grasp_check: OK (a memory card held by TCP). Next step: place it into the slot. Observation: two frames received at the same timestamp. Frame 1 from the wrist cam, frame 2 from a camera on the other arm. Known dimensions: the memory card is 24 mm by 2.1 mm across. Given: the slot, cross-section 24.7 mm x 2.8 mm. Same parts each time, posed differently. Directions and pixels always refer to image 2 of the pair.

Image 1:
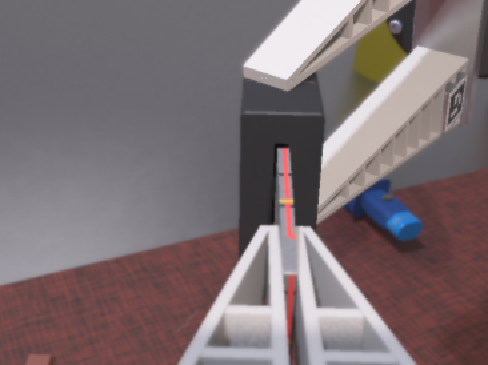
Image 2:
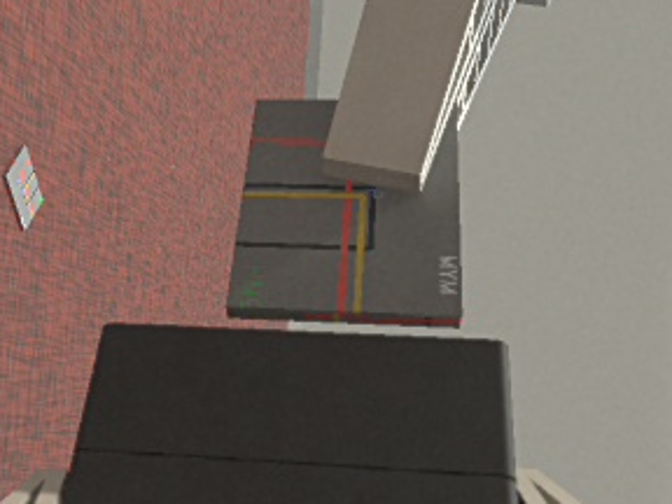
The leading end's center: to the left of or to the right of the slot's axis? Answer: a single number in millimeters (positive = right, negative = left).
3.5
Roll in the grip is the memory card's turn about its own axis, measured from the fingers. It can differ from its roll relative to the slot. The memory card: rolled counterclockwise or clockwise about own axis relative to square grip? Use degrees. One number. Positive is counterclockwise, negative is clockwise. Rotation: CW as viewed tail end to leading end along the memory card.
0
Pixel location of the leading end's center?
[342, 318]
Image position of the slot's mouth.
[302, 375]
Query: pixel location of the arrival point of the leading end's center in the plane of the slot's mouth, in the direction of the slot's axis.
[338, 377]
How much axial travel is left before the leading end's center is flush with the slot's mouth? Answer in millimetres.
7.1 mm

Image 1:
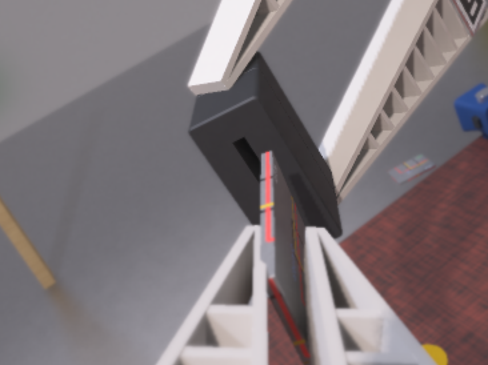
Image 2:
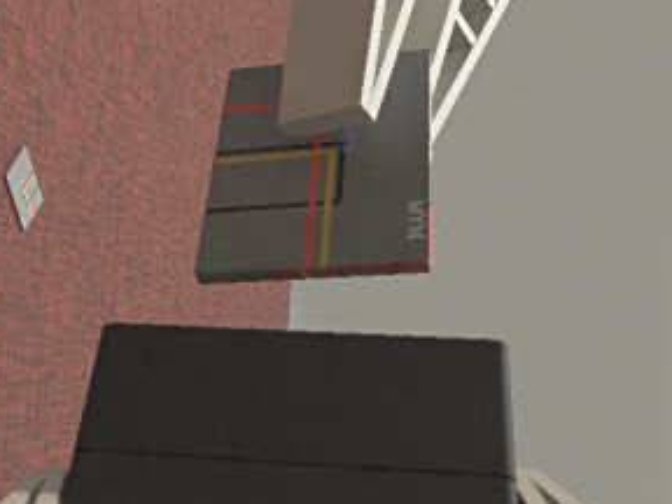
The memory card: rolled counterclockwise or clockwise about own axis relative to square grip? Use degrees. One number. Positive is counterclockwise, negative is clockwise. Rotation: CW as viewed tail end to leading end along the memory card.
22
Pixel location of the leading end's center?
[310, 273]
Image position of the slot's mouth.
[302, 375]
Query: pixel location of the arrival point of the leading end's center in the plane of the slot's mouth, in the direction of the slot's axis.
[303, 349]
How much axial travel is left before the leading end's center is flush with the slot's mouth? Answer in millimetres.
9.2 mm

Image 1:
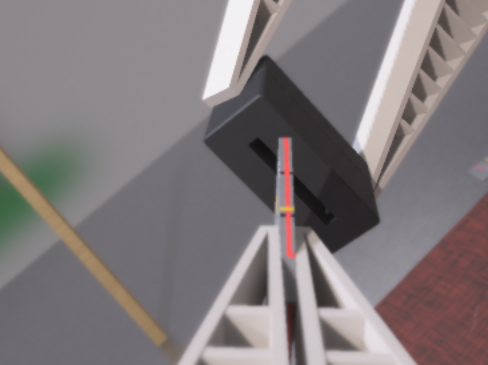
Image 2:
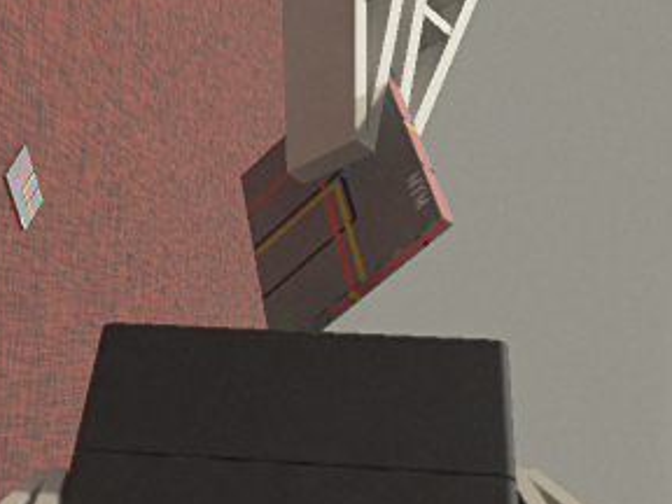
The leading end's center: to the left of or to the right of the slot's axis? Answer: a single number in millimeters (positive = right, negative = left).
5.1
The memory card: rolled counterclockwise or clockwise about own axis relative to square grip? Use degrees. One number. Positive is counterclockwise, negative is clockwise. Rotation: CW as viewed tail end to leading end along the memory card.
0
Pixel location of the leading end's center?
[359, 292]
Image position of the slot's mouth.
[302, 375]
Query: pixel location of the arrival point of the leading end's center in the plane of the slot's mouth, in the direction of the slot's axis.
[356, 368]
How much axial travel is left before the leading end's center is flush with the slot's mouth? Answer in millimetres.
9.3 mm

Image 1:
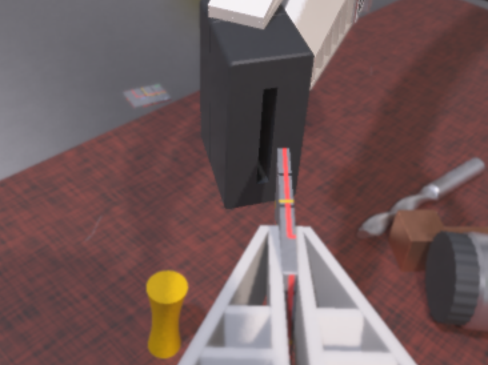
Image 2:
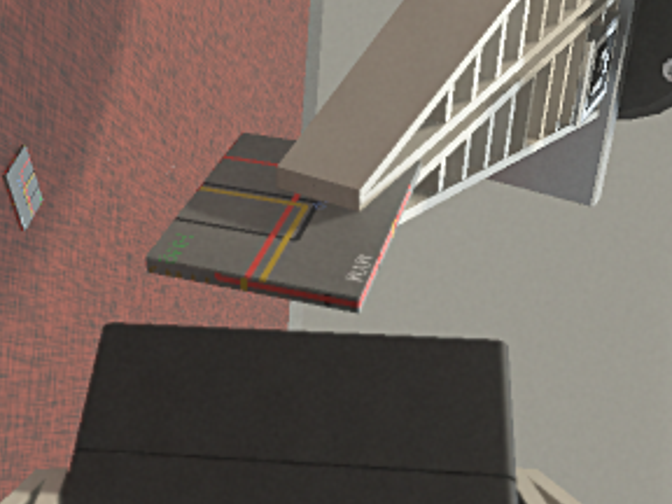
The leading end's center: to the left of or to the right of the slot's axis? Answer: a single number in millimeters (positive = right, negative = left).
-6.5
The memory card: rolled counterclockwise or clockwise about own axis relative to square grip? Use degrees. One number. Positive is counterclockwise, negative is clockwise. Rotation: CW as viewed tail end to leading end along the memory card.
0
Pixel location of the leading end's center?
[249, 285]
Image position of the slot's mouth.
[302, 375]
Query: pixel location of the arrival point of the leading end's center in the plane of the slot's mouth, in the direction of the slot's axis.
[237, 372]
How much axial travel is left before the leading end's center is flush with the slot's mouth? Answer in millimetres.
11.0 mm

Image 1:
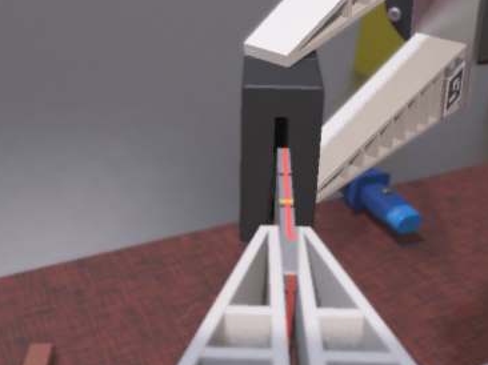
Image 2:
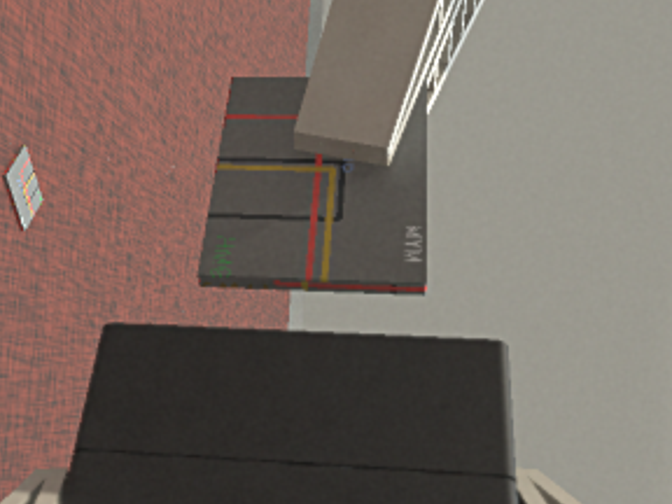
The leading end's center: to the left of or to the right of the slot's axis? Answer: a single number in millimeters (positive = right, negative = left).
0.0
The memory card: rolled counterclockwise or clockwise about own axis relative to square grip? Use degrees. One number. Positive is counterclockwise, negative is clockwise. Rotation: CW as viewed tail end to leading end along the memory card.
0
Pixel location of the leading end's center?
[310, 286]
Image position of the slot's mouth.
[302, 375]
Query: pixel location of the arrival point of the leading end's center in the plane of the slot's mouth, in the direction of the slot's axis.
[302, 375]
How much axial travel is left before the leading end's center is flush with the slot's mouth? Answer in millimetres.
11.1 mm

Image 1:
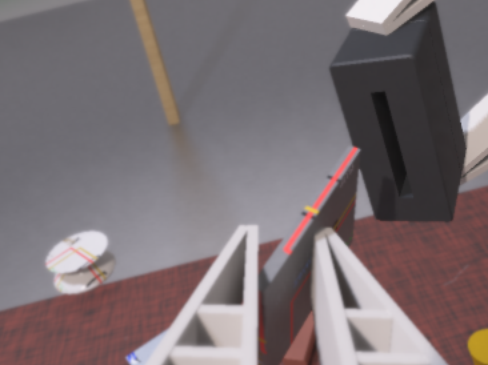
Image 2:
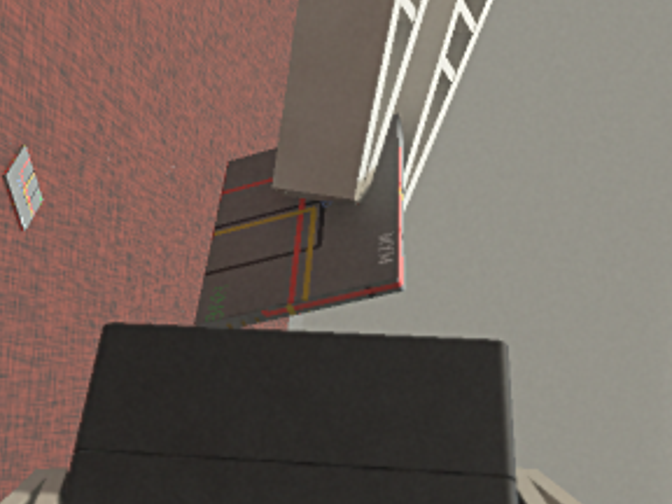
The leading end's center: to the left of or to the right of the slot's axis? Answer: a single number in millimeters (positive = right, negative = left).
-1.3
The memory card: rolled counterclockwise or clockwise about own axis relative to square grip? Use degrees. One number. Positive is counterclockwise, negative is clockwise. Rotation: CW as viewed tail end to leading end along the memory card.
4
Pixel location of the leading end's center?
[295, 309]
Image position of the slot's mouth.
[302, 375]
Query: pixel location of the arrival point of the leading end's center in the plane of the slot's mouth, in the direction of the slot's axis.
[286, 403]
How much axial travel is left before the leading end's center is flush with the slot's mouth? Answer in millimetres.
12.1 mm
